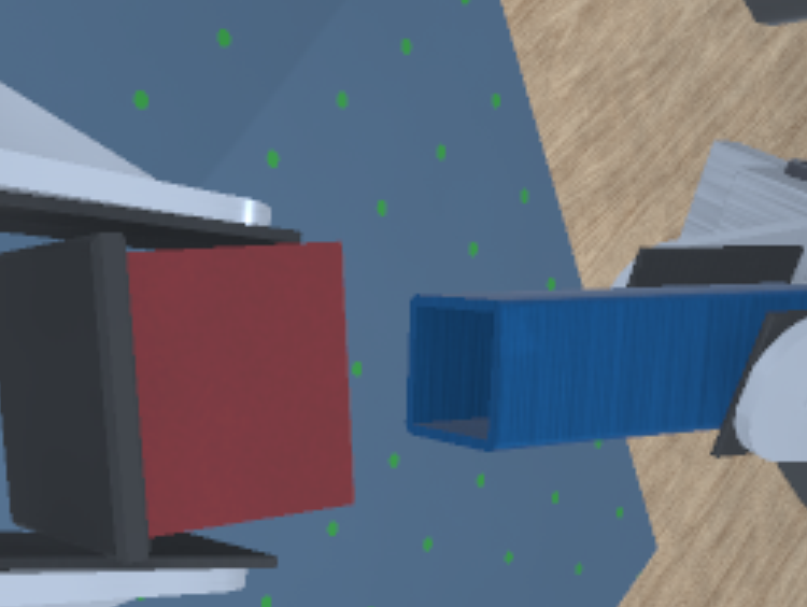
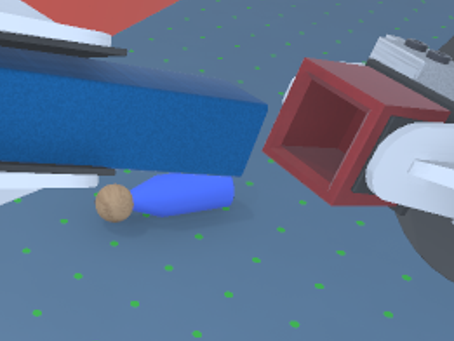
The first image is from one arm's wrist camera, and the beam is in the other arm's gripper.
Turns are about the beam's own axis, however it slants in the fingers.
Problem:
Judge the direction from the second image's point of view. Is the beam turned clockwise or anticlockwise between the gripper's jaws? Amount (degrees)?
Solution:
clockwise, 19.3°
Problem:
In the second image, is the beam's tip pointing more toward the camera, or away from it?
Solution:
away
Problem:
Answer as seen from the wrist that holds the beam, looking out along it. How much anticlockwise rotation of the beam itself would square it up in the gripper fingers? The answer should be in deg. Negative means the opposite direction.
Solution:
19.3
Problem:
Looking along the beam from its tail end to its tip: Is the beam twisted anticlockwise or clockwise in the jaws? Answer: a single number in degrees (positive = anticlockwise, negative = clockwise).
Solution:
-19.3
